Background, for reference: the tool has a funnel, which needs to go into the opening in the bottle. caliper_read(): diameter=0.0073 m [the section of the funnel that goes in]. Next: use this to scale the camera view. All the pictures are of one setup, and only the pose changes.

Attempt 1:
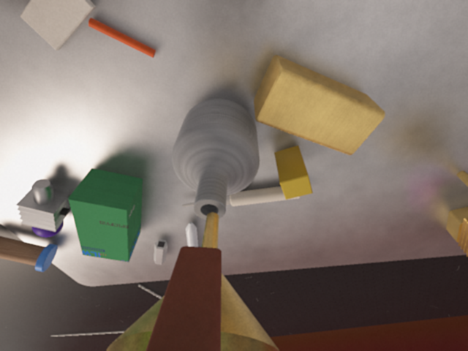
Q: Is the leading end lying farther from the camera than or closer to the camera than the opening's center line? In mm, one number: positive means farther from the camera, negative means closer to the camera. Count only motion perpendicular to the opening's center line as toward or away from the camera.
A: 1
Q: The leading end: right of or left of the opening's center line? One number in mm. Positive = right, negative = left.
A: 2
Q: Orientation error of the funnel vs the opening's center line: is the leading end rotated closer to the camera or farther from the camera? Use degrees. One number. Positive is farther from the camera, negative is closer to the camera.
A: 2
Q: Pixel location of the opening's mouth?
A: [209, 210]

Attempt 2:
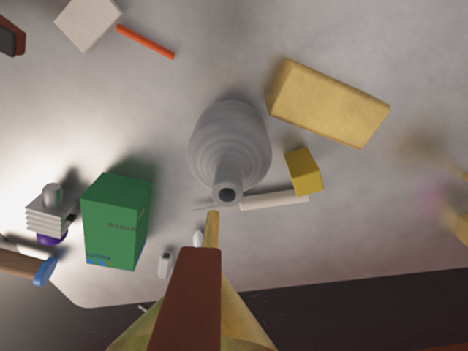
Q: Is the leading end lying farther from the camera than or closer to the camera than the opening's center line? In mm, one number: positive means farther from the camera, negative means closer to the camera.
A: 6
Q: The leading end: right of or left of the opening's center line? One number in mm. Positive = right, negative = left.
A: -6
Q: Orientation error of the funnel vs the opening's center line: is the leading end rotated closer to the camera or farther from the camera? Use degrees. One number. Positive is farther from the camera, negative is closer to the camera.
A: -7
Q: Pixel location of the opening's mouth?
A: [227, 195]

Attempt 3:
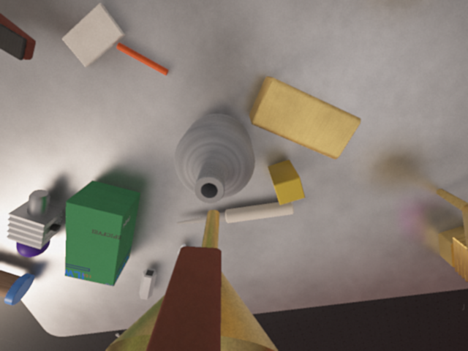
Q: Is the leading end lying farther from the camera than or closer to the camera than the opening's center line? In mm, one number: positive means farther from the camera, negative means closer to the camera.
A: 5
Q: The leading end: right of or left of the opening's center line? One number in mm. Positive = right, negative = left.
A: 4
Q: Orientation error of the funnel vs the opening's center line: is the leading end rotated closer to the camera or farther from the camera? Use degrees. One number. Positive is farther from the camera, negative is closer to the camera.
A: -16
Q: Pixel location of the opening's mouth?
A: [209, 190]

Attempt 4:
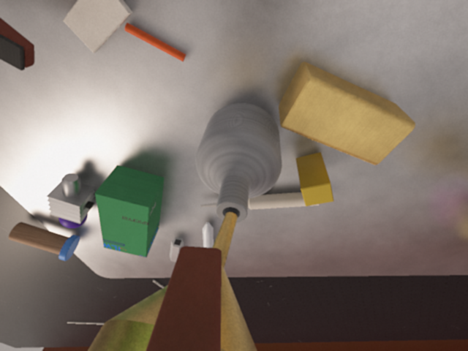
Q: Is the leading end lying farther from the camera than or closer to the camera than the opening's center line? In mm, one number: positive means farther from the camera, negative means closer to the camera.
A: -3
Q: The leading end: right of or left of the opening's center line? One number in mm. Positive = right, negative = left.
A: 0
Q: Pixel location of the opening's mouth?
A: [231, 213]

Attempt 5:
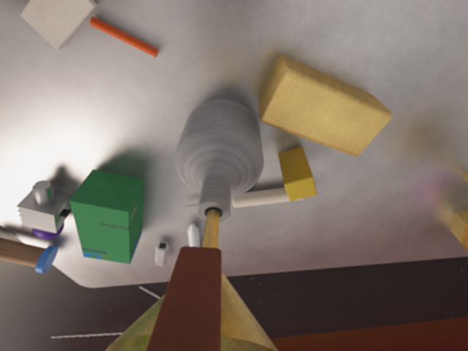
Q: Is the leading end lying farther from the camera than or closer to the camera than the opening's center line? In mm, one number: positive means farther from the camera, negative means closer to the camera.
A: 0
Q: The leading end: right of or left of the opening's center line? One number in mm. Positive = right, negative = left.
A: 0
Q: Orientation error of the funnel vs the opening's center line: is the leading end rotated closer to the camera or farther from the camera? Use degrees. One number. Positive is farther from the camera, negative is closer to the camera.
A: 0
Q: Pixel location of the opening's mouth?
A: [213, 213]
